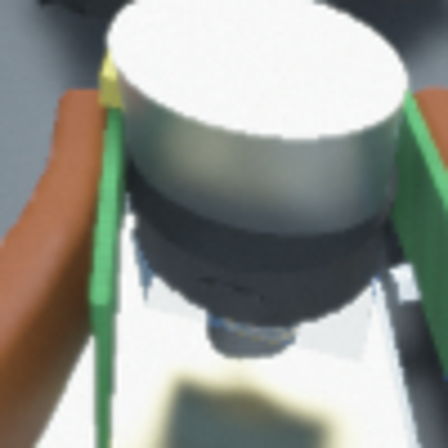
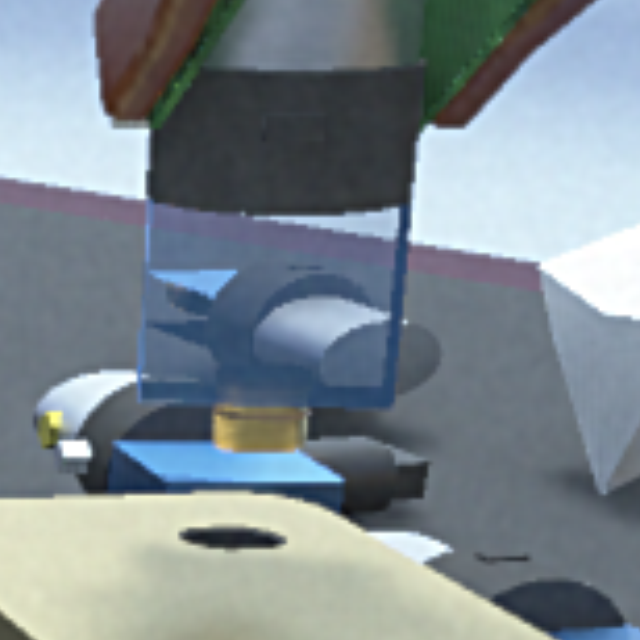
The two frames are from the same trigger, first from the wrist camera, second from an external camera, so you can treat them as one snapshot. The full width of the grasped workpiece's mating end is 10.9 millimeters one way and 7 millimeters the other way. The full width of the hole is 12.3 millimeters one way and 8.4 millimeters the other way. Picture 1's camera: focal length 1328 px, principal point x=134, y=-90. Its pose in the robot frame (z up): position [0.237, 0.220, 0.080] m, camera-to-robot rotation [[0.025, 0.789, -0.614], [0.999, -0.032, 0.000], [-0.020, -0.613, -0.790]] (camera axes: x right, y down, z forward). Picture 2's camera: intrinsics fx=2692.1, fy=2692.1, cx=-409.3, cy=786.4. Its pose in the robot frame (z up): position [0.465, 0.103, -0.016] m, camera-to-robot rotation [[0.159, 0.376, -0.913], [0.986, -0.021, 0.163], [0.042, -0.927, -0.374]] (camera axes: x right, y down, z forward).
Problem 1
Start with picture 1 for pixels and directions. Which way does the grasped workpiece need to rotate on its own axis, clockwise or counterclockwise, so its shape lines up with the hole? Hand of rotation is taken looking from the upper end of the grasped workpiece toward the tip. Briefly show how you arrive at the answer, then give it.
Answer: Across its tip, its midline runs from x=223, y=305 to x=298, y=323
Matched to the hole, that would run from x=223, y=319 to x=298, y=308
So it's rolled about 23° clockwise
Final answer: Counterclockwise

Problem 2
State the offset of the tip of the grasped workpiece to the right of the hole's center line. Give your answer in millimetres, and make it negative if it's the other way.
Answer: +1.1

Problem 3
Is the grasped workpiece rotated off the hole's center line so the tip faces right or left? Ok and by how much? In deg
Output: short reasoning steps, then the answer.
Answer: Tip at x=260, y=314
50 mm back along its center line: x=256, y=139
If it were straight, that would be at x=286, y=136
The difference has a component of 29.9 px left
At about 9.59 px/mm, that's 29.9 / 9.59 = 3.1 mm
Its upper end leans asin(3.1 / 50) = 4° that way, so its tip points right
Final answer: Right, 4 degrees

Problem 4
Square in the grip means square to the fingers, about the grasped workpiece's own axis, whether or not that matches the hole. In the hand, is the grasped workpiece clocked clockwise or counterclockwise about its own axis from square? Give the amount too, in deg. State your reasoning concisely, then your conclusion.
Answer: Across its tip, its midline runs from x=223, y=305 to x=298, y=323
Square in the fingers, that would run from x=222, y=315 to x=299, y=313
So it's rolled about 16° clockwise
Final answer: Clockwise, 16 degrees

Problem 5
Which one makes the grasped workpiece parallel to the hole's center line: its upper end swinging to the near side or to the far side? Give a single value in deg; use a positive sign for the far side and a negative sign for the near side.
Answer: +1

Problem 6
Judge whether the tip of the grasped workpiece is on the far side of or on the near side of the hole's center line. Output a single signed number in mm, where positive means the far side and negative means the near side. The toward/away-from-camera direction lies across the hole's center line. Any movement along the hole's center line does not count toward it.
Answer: -2.6

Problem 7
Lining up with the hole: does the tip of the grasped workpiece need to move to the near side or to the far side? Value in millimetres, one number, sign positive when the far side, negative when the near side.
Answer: +2.6
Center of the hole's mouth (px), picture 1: x=251, y=327
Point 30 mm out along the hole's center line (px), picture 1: x=262, y=239
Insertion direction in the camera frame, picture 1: [0.02, 0.61, 0.79]
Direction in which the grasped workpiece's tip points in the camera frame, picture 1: [0.08, 0.61, 0.79]
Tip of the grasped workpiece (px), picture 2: x=258, y=445
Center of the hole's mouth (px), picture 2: x=232, y=537
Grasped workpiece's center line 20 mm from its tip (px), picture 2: x=271, y=278
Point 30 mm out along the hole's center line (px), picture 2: x=265, y=292
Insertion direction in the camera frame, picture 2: [-0.04, 0.93, 0.37]
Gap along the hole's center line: 12.3 mm
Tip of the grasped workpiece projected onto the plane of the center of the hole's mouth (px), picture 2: x=244, y=544
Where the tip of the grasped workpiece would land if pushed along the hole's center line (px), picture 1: x=256, y=346
